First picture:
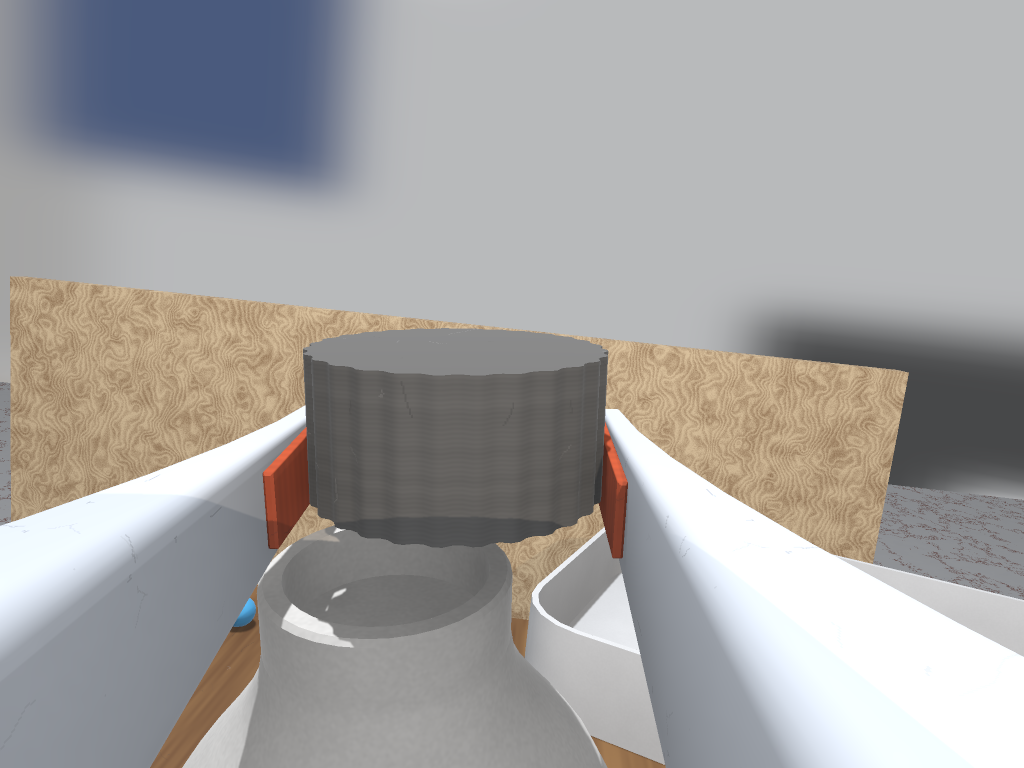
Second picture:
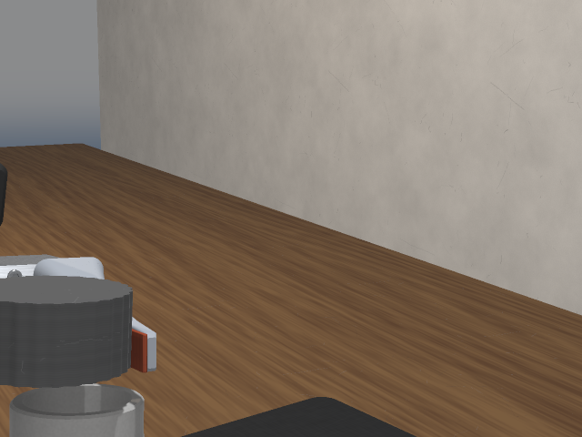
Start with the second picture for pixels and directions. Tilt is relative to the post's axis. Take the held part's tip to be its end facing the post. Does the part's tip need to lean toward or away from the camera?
It needs to lean toward the camera.
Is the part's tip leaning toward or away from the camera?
It's leaning away from the camera.
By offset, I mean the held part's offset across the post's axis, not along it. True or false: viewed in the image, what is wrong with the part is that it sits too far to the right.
False
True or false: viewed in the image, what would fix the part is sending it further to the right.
True
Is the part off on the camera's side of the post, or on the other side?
the camera's side
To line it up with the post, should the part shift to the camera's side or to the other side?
the other side
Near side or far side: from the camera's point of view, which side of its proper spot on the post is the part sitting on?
Near side
